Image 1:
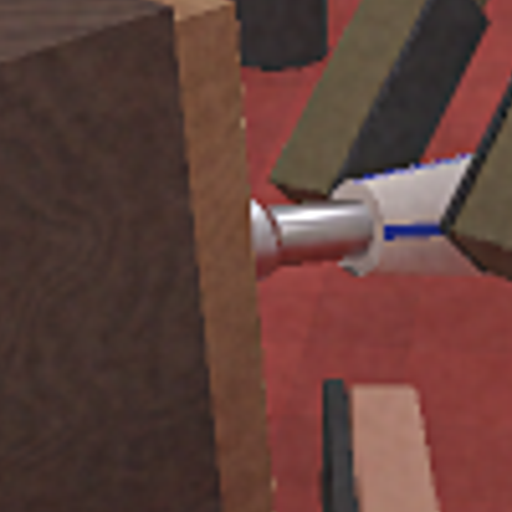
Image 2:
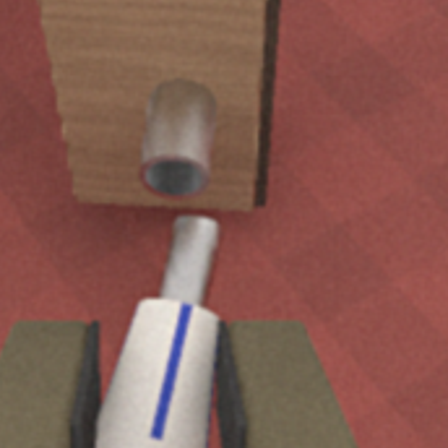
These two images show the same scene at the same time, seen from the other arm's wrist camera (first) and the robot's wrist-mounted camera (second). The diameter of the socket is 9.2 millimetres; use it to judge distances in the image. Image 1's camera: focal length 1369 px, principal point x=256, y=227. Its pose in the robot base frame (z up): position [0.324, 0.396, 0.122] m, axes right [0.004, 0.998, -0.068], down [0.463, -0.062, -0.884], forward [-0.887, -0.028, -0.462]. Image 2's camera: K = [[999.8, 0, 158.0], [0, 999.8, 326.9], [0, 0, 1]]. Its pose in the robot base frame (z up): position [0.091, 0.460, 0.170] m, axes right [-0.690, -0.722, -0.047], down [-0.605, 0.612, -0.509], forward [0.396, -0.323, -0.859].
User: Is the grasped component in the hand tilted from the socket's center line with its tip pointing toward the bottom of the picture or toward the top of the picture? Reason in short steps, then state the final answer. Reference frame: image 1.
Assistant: Tip at x=263, y=238
30 mm back along its center line: x=433, y=219
If it were straight, that would be at x=417, y=166
The difference has a component of 55.2 px toward the bottom of the picture
At about 6.84 px/mm, that's 55.2 / 6.84 = 8.1 mm
Its rear end leans asin(8.1 / 30) = 16° that way, so its tip points toward the top of the picture
Answer: up
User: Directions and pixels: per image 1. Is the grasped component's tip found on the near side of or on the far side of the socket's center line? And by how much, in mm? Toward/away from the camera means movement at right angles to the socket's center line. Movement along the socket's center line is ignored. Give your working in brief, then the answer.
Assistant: Image 1: tip at x=263, y=238, socket at x=248, y=237
Image 2: tip at x=199, y=226, socket at x=173, y=178
Let g be the gap along the axis, d the offset away from image 1's camera, and s the offset downward in image 1
s ≈ 1.0 mm
In image 1 it looks 1.8 mm out along the axis: 0.84 g - 0.55 d = 1.8
In image 2 it looks 5.1 mm across the axis (right is positive): 0.88 d - 0.47 s = 5.1
Solving: g = 6.3 mm, d = 6.3 mm
Answer: 6.3 mm to the far side
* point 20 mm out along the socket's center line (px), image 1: x=359, y=185
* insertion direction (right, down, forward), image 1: [-0.76, 0.35, -0.55]
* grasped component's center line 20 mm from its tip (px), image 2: x=173, y=340
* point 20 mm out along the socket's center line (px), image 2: x=161, y=279
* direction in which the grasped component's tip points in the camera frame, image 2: [0.22, -0.94, 0.27]
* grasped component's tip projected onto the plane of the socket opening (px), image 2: x=202, y=196
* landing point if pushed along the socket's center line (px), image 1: x=227, y=255
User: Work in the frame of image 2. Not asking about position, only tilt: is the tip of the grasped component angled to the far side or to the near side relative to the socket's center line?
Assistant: near side
